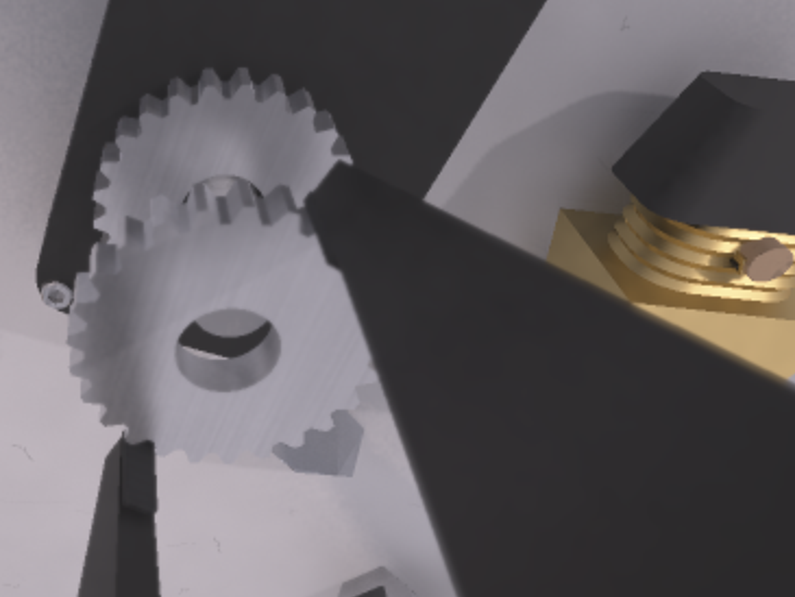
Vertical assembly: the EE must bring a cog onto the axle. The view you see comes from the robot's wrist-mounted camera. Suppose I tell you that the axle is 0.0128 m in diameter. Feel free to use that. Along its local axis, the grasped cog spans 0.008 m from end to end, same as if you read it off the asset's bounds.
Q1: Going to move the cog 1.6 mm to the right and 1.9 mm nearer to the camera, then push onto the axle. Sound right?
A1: Not yet. Swing the cog's rear end 3 deg to the left, pivoting on its leading end. Then make that move, and push it straight on.

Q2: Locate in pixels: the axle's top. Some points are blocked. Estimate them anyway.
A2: (231, 304)

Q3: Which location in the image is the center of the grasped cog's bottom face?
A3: (222, 320)

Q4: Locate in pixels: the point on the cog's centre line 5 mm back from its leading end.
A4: (225, 340)

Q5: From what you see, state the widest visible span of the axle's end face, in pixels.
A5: 83 px

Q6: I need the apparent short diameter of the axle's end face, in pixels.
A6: 67 px

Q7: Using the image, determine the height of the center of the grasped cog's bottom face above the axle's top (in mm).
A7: 1.4 mm

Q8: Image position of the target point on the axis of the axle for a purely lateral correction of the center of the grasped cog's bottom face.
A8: (232, 309)

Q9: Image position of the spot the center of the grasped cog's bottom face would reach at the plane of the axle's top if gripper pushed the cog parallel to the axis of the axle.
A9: (222, 315)

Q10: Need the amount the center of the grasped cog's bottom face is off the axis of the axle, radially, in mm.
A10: 2.5 mm
